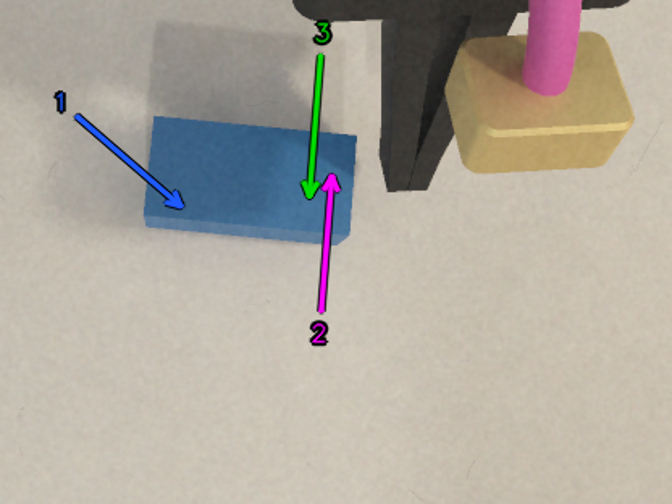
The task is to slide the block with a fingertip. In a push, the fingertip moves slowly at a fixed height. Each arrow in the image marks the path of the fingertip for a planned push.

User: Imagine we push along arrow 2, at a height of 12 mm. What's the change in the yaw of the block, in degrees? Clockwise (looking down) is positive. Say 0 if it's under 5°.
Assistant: -50
